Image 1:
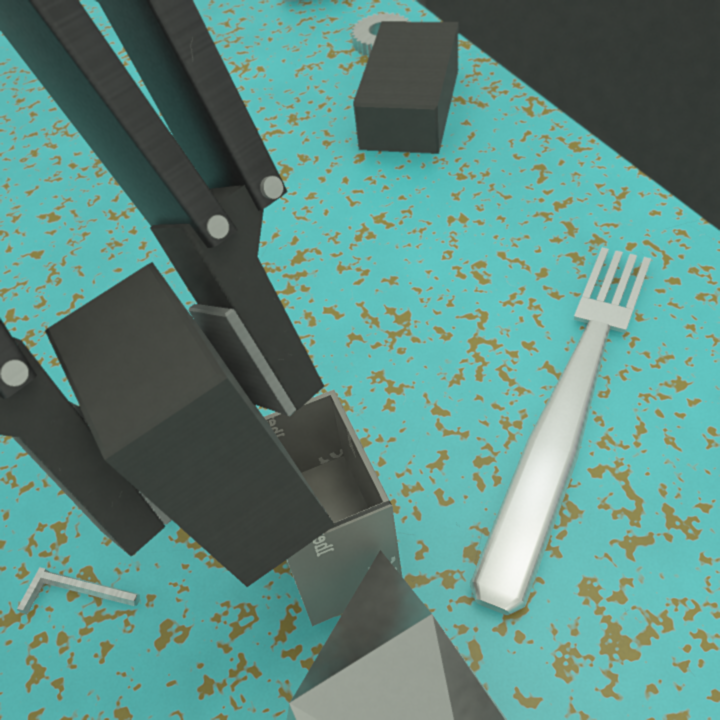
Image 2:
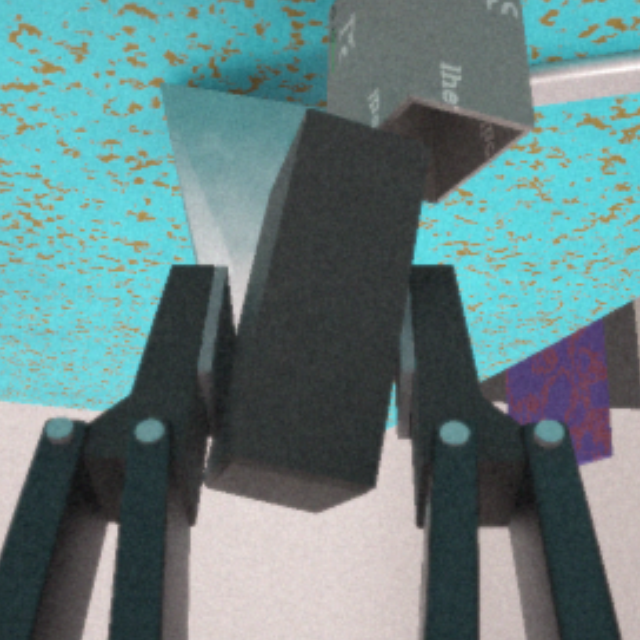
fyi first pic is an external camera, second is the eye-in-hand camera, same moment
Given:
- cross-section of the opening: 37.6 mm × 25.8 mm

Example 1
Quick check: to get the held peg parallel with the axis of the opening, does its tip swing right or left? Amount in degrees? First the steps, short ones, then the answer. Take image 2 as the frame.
Tip at (345, 166)
50 mm back along its center line: (299, 391)
If it were straight, that would be at (344, 400)
The difference has a component of 43.5 px left
At about 5.23 px/mm, that's 43.5 / 5.23 = 8.3 mm
Its back end leans asin(8.3 / 50) = 10° that way, so its tip points right
Final answer: Left, 10°
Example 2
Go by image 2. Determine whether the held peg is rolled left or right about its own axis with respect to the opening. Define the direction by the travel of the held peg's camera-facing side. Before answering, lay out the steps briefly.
Across its tip, its midline runs from (293, 150) to (396, 181)
Matched to the opening, that would run from (295, 147) to (393, 184)
So it's rolled about 8° left
Final answer: Left
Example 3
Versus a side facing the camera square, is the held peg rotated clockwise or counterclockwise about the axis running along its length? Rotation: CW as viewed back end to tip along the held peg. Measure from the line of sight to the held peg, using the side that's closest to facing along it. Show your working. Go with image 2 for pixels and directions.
Across its tip, its midline runs from (293, 150) to (396, 181)
Square to the camera, that would run from (292, 155) to (398, 177)
So it's rolled about 10° clockwise
Final answer: Clockwise
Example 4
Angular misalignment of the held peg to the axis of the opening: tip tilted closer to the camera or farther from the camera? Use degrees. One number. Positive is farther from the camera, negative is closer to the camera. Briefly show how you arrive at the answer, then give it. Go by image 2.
If it were straight, the held peg would be seen about 63° from end-on
It's seen about 59° from end-on
Its back end leans 63 - 59 = 4° closer to the camera, so its tip points farther from the camera
Final answer: 4
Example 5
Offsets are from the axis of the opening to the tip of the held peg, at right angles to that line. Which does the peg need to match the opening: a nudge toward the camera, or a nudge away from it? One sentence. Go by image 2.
It needs a nudge away from the camera.
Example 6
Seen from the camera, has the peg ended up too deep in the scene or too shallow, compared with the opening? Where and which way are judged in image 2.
Too shallow
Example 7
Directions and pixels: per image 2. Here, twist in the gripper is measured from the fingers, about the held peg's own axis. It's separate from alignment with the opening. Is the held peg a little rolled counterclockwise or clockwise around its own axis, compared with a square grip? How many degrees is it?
Clockwise, 16°
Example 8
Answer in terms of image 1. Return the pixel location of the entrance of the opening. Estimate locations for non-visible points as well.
(310, 463)
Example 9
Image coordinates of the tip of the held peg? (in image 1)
(259, 501)
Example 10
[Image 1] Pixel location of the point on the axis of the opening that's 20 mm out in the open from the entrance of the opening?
(298, 420)
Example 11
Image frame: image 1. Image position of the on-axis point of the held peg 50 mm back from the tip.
(172, 401)
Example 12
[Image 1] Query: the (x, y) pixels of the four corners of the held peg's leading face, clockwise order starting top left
(194, 479), (267, 429), (330, 526), (251, 582)
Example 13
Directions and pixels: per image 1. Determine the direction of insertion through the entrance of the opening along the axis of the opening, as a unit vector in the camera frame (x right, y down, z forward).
[0.10, 0.63, 0.77]
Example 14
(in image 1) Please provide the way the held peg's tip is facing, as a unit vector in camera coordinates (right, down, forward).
[0.26, 0.55, 0.79]
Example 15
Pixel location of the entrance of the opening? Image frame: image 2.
(425, 157)
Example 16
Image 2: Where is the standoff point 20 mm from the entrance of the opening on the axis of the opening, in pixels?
(428, 243)
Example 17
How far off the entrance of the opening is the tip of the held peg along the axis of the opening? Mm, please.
2.5 mm
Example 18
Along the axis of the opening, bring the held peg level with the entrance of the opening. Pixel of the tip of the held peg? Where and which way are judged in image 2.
(345, 155)
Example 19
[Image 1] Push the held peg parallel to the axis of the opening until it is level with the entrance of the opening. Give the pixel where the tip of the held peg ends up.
(261, 506)
